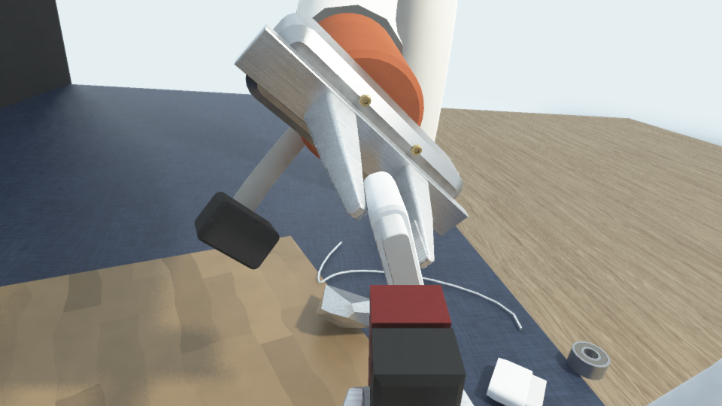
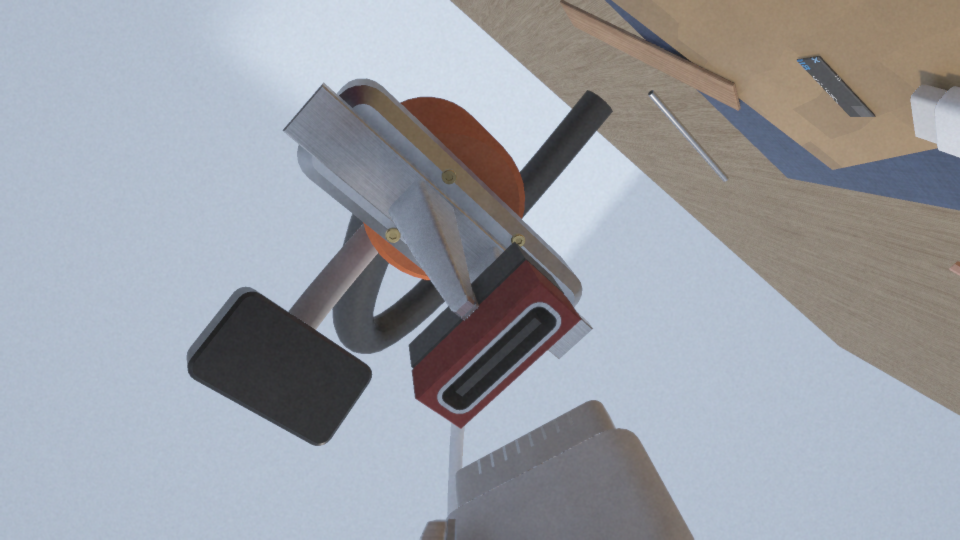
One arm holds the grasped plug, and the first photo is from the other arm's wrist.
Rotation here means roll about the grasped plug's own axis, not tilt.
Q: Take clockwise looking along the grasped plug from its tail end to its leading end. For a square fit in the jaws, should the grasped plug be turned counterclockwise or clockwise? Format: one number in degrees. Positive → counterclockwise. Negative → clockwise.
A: -30
